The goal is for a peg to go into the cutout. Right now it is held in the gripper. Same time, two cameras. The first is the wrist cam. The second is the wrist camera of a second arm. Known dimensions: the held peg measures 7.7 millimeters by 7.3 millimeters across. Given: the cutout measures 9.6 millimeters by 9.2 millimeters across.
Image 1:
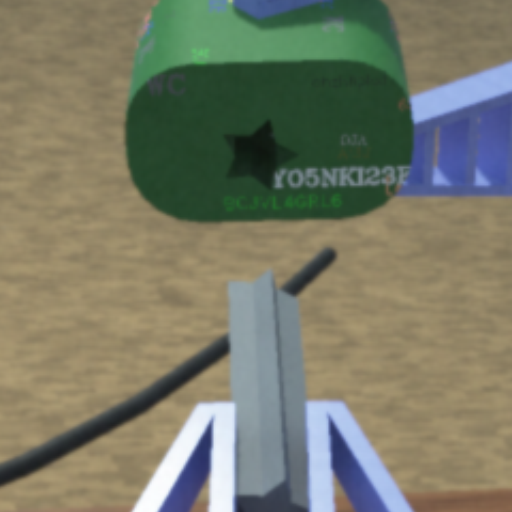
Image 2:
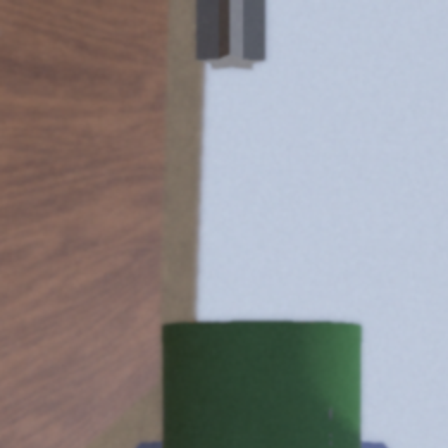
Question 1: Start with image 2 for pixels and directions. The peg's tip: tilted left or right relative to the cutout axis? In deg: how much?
1° left

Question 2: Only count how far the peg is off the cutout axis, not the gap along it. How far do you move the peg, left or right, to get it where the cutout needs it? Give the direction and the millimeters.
2 mm right

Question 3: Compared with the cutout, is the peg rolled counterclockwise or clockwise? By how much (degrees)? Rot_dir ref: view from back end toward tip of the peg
1° clockwise

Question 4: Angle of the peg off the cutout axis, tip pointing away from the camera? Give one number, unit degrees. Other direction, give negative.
+2

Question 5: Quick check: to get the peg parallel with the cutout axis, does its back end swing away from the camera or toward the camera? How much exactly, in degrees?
2° away
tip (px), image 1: (259, 299)
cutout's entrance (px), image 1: (257, 155)
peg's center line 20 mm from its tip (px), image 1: (265, 409)
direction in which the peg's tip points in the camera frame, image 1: [-0.03, -0.61, 0.79]
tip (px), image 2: (231, 63)
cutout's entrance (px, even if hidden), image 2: (248, 329)
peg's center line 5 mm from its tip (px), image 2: (231, 16)
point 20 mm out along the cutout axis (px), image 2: (248, 148)
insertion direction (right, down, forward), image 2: [0.00, 1.00, 0.08]
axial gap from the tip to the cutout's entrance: 29 mm
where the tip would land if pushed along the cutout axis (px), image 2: (231, 329)
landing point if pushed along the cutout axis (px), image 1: (259, 170)

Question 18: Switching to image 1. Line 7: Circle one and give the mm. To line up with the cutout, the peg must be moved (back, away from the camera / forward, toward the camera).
Forward, toward the camera, 2 mm

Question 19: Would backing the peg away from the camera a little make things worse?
Yes
